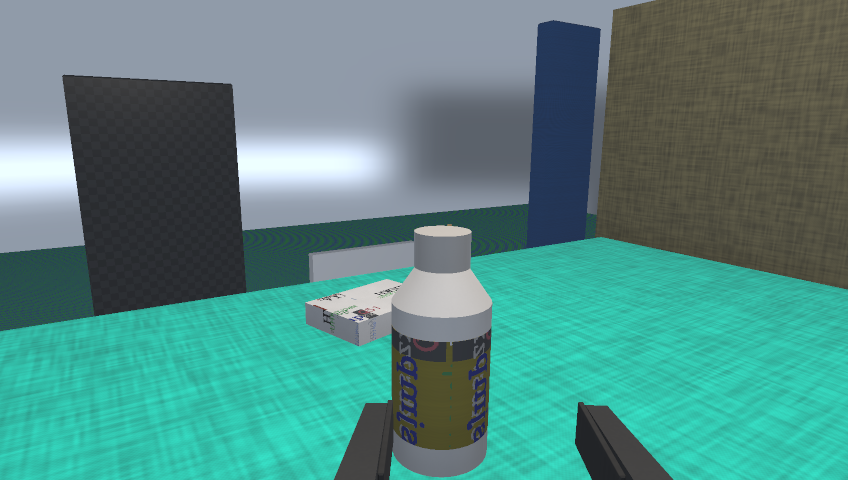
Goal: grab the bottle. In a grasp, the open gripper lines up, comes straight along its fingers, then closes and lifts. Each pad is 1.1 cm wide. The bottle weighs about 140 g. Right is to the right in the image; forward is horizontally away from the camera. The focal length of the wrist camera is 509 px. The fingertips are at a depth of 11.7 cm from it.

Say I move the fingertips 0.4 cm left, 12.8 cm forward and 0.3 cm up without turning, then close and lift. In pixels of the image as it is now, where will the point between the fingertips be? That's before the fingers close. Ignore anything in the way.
(444, 264)

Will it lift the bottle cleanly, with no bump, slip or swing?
No.

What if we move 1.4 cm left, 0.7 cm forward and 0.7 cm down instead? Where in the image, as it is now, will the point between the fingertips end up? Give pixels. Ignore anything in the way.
(423, 429)

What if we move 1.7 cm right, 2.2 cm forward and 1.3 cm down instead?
(534, 420)

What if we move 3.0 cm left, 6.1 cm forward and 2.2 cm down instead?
(379, 381)
